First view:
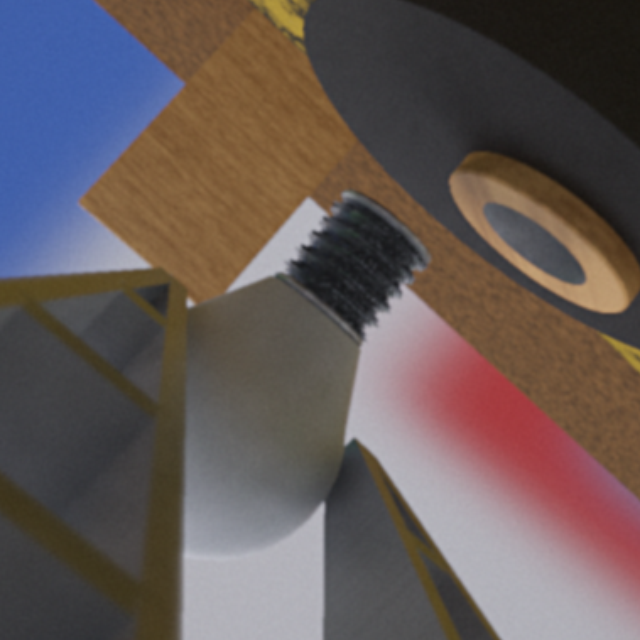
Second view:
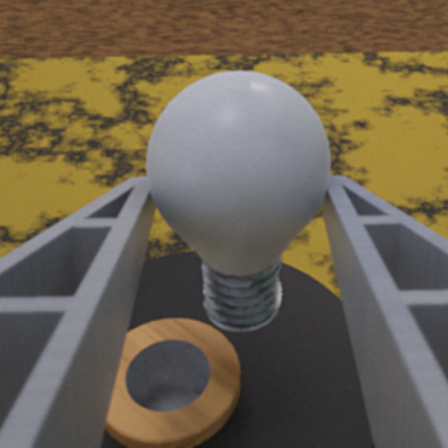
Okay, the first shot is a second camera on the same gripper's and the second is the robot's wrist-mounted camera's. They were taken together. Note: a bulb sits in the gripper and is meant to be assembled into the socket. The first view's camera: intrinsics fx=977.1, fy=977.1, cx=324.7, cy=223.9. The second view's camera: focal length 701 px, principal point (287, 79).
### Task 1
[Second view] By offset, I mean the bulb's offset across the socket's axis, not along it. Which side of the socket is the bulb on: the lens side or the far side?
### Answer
the far side
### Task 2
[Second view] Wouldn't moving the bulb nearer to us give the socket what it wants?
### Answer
Yes
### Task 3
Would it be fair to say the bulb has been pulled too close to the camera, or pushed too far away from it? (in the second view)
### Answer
pushed
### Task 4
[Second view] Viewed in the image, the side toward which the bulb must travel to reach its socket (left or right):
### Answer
Left
